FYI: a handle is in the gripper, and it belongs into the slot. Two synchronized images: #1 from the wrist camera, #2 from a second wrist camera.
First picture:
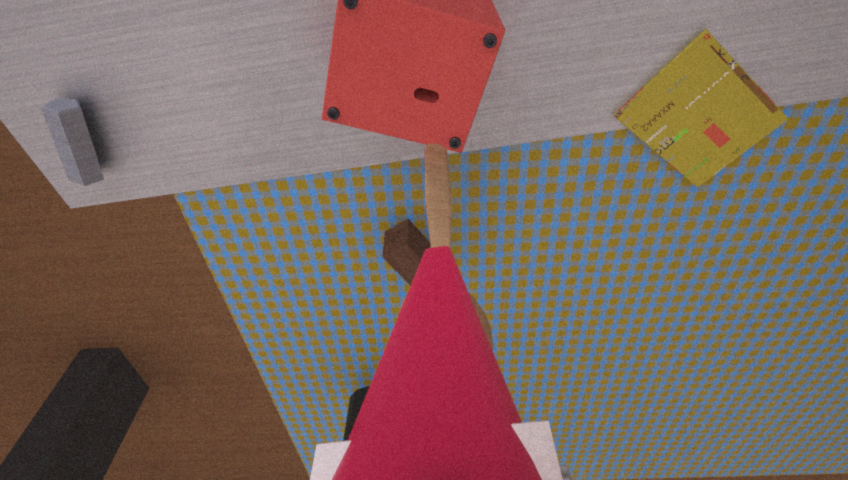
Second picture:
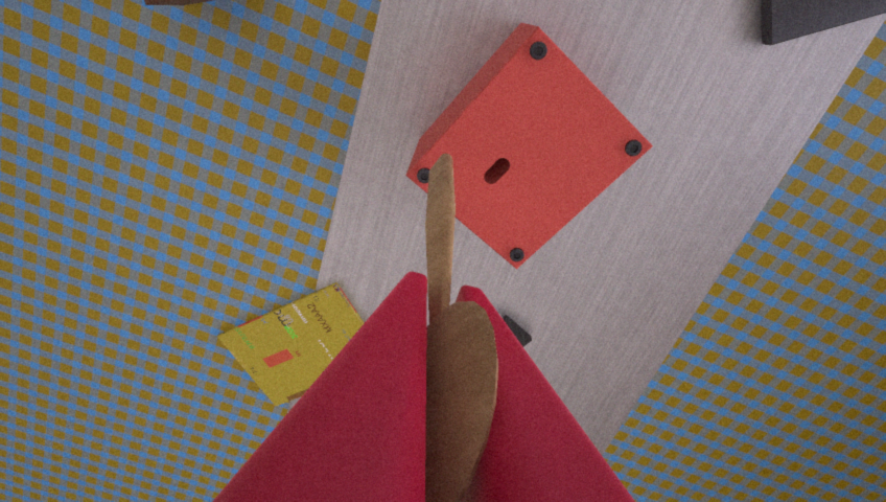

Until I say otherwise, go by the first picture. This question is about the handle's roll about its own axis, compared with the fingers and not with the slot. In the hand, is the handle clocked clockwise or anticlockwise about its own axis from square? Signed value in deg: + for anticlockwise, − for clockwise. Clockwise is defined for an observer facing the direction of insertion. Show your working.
Across its leading end, its midline runs from (429, 145) to (442, 147)
Square in the fingers, that would run from (429, 147) to (442, 145)
So it's rolled about 21° clockwise
So: -21
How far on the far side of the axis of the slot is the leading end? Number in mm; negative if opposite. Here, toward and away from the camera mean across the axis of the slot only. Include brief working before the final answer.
The first picture: leading end at (435, 146), slot at (426, 95)
The second picture: leading end at (440, 163), slot at (496, 171)
Let g be the gap along the axis, d the offset away from the first picture's camera, and s the offset to the right in the first picture
s ≈ 3.8 mm
In the first picture it looks 23.9 mm out along the axis: 0.38 g + 0.92 d - 0.02 s = 23.9
In the second picture it looks -7.0 mm out along the axis: 0.3 g - 0.58 d + 0.76 s = -7.0
Solving: g = 9.7 mm, d = 22.1 mm
So: 22.1
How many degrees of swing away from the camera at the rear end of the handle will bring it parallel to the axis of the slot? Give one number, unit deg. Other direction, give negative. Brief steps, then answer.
If it were straight, the handle would be seen about 29° from end-on
It's seen about 26° from end-on
Its rear end leans 29 - 26 = 3° nearer to the camera, so its leading end points further from the camera
So: 3
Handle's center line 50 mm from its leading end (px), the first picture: (438, 200)
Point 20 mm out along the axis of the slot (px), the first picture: (426, 113)
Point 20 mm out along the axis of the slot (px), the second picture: (499, 187)
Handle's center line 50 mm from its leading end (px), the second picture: (440, 217)
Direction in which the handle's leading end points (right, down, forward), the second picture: [0.00, -0.46, 0.89]
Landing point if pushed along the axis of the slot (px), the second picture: (442, 156)
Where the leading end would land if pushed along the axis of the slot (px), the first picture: (435, 137)
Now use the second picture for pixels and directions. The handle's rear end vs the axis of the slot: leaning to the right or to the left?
Right
